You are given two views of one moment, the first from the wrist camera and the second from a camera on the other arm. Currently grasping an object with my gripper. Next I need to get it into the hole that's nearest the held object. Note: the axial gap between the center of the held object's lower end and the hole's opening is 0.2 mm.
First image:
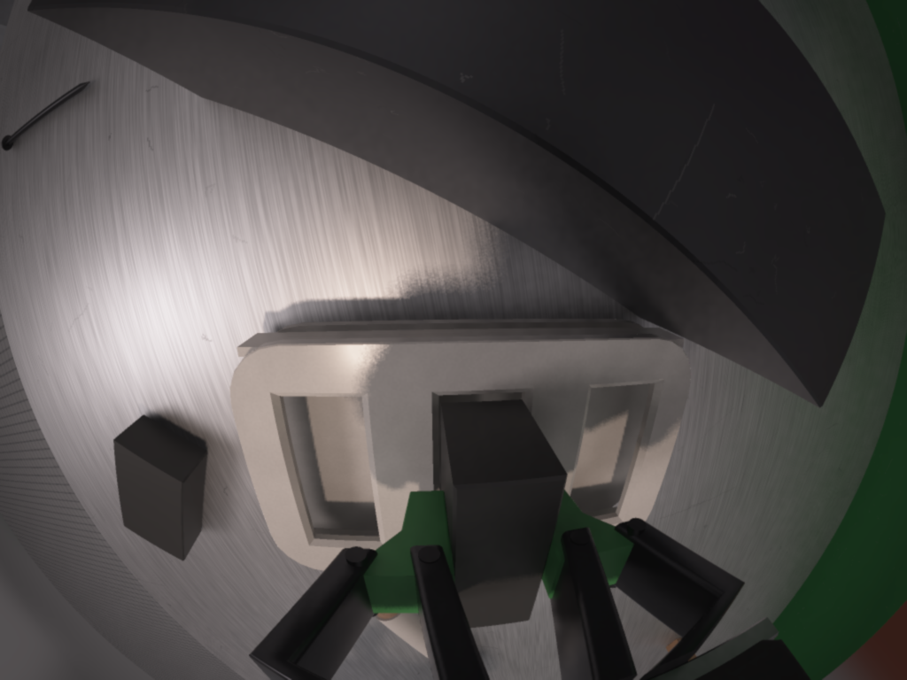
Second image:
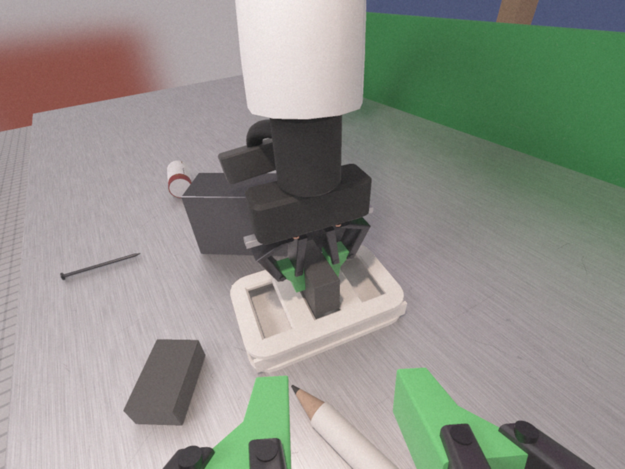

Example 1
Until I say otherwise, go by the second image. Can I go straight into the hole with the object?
Yes. It's lined up and straight, so push it straight in.
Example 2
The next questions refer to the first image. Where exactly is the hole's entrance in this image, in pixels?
[479, 480]
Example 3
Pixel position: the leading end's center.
[477, 480]
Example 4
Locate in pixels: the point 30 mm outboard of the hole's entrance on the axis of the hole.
[497, 552]
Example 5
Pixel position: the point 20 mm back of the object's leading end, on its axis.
[488, 525]
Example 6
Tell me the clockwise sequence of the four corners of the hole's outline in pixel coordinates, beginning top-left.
[439, 398], [526, 394], [508, 538], [440, 544]
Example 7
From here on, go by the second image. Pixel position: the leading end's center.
[315, 289]
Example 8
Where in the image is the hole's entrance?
[315, 289]
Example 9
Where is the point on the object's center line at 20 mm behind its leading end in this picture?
[314, 274]
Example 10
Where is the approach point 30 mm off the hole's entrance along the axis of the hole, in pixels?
[314, 266]
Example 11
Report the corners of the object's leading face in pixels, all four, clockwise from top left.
[294, 273], [314, 267], [338, 307], [316, 316]
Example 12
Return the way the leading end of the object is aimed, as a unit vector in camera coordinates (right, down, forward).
[0.04, 0.78, 0.63]
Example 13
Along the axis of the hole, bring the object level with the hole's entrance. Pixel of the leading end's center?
[315, 289]
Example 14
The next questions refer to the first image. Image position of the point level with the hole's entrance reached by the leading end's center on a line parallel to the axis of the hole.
[477, 480]
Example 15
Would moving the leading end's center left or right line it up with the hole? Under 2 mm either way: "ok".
ok
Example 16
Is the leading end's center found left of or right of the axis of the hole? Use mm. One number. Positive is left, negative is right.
0.5
